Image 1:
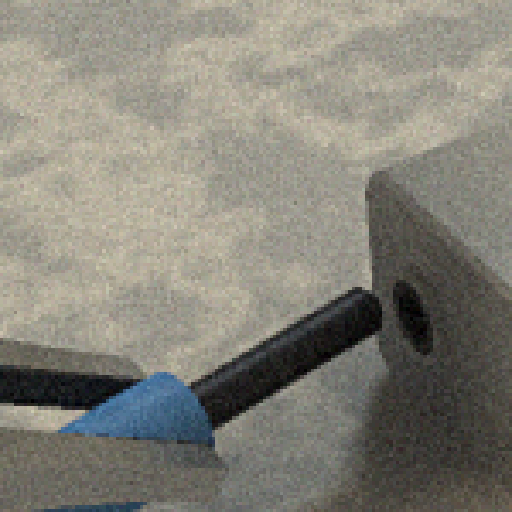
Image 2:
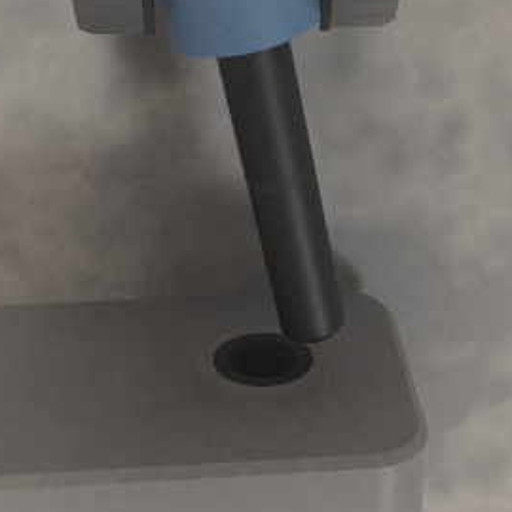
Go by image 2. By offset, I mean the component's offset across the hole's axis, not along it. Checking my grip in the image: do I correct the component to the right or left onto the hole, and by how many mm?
Left, 5.1 mm

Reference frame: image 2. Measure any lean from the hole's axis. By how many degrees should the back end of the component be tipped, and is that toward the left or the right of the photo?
11°, toward the right.
